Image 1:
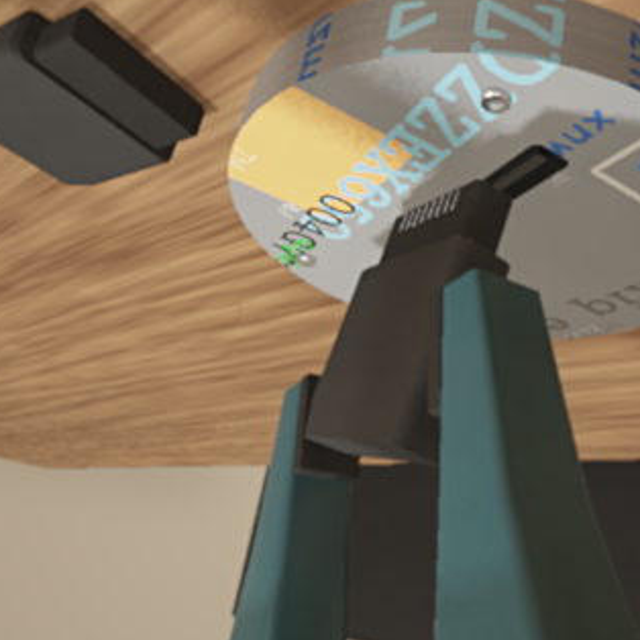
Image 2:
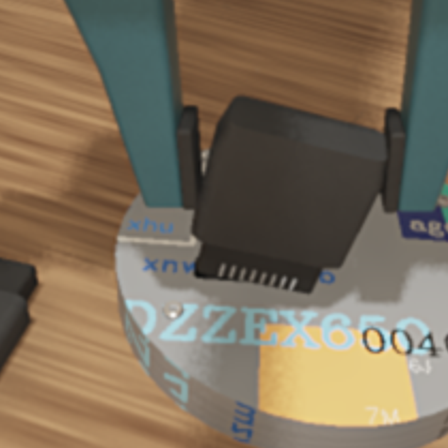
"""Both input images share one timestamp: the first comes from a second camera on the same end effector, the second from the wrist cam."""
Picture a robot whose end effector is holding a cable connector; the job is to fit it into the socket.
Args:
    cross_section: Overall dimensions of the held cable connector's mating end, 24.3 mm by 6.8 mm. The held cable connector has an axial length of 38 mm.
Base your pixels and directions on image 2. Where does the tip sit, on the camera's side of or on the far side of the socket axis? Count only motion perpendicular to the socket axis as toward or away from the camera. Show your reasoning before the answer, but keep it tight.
Image 2: tip at (256, 271), socket at (250, 270)
Image 1: tip at (449, 210), socket at (503, 187)
Let g be the gap along the axis, d the offset away from image 2's camera, and s the offset to the right in image 2
s ≈ 1.2 mm
In image 2 it looks -0.1 mm out along the axis: 0.72 g + 0.69 d = -0.1
In image 1 it looks -7.7 mm across the axis (right is positive): 0.78 d - 0.63 s = -7.7
Solving: g = 8.4 mm, d = -8.9 mm
So: Camera's side
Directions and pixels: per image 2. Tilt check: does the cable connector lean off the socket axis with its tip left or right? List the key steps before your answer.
Tip at (256, 271)
30 mm back along its center line: (296, 165)
If it were straight, that would be at (272, 150)
The difference has a component of 25.6 px right
At about 5.66 px/mm, that's 25.6 / 5.66 = 4.5 mm
Its rear end leans asin(4.5 / 30) = 9° that way, so its tip points left
So: Left
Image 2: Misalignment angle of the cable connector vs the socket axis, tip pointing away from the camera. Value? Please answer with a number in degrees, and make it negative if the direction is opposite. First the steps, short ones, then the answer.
Tip at (256, 271)
30 mm back along its center line: (296, 165)
If it were straight, that would be at (272, 150)
The difference has a component of 9.2 px towards the camera
At about 3.23 px/mm, that's 9.2 / 3.23 = 2.8 mm
Its rear end leans asin(2.8 / 30) = 5° that way, so its tip points away from the camera
So: +5
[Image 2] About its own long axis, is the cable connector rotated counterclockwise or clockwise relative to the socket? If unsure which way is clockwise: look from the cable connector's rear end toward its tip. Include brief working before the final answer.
Across its tip, its midline runs from (197, 259) to (312, 283)
Matched to the socket, that would run from (197, 261) to (312, 281)
So it's rolled about 2° clockwise
So: Clockwise
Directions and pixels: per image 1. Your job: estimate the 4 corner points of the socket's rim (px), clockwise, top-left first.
(443, 207), (536, 141), (572, 163), (476, 223)
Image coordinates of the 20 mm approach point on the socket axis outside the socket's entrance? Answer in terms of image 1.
(489, 296)
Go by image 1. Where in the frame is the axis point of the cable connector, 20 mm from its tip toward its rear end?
(408, 327)
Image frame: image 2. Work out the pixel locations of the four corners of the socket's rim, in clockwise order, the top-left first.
(195, 255), (304, 263), (306, 286), (192, 278)
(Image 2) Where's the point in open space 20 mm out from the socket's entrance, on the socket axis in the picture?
(259, 200)
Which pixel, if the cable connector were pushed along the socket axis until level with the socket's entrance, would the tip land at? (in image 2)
(252, 300)
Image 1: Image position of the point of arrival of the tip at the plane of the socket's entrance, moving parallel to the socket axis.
(457, 164)
